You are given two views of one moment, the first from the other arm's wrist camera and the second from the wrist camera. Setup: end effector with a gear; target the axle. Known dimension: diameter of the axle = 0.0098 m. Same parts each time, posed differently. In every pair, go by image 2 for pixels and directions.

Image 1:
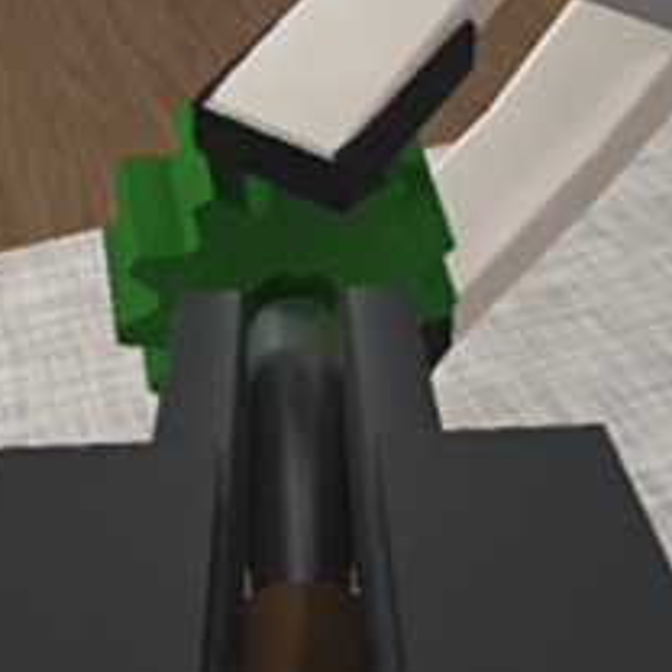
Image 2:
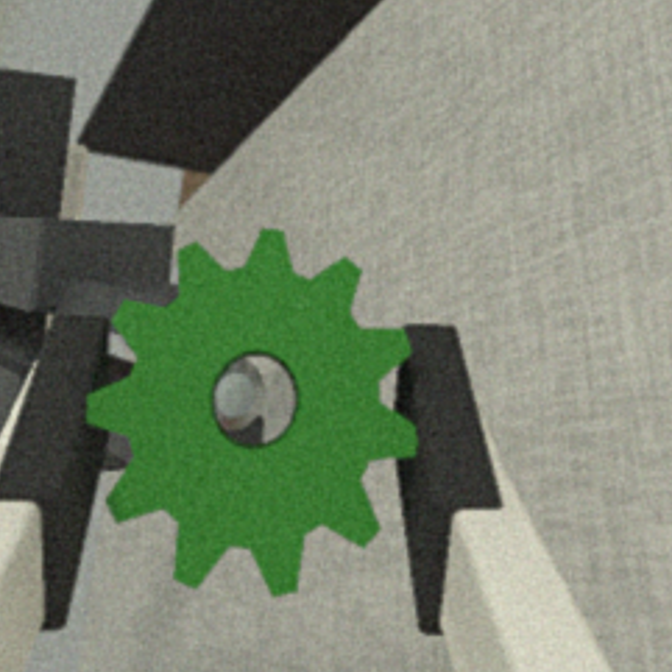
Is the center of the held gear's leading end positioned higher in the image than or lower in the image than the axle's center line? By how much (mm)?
0.3 mm higher
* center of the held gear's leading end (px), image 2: (254, 399)
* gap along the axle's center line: 6.0 mm

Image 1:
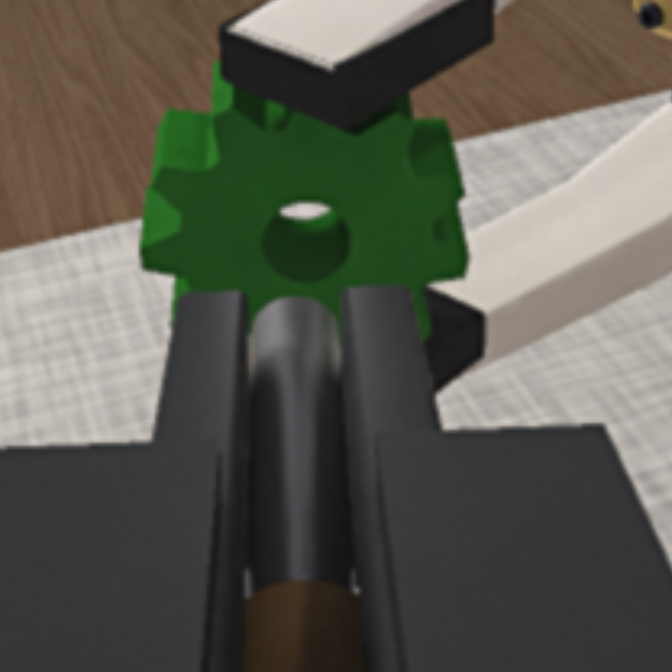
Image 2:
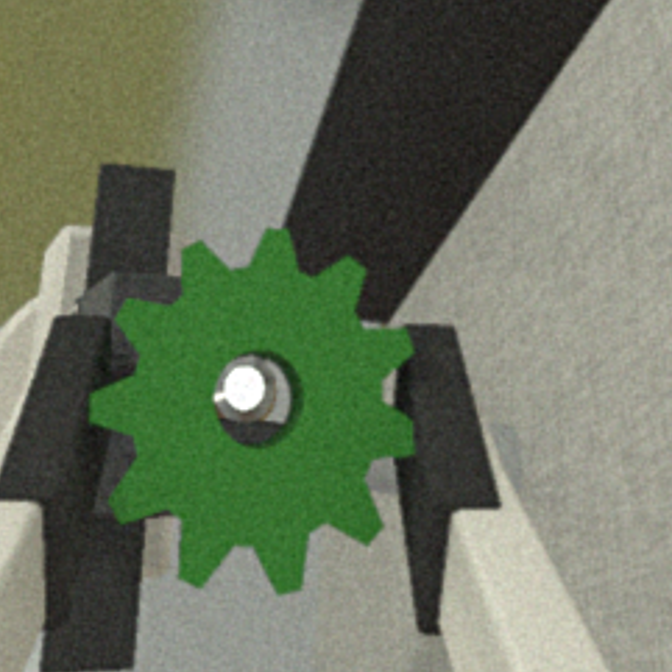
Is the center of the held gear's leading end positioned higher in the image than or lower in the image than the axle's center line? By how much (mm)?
1.7 mm lower
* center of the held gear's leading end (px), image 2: (250, 399)
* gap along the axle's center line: 18.0 mm

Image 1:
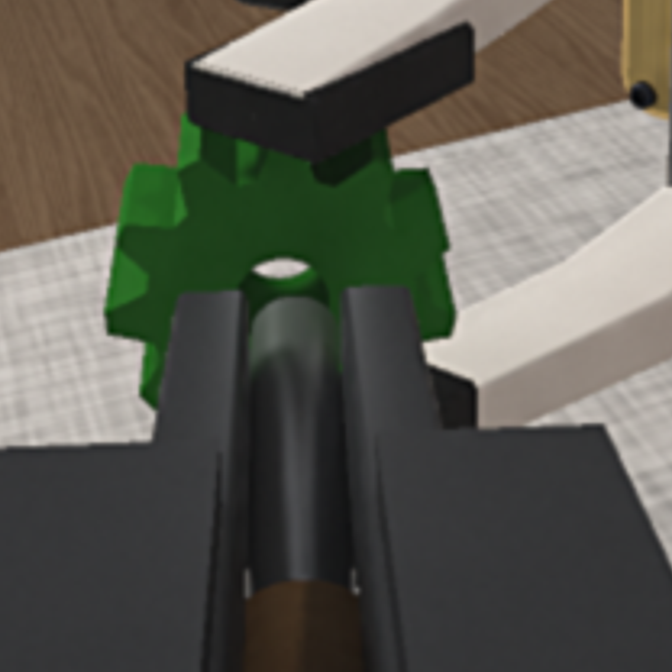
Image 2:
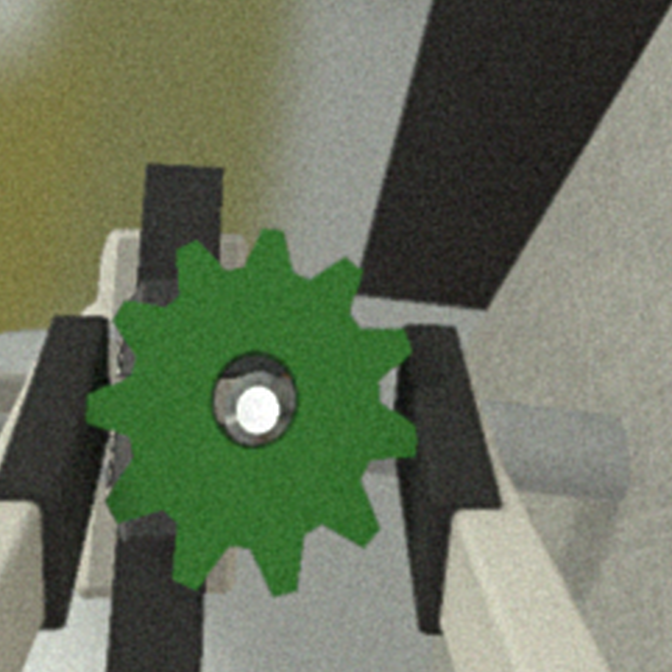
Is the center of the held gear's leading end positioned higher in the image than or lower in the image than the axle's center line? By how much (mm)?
1.4 mm higher
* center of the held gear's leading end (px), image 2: (254, 399)
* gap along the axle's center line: 4.2 mm
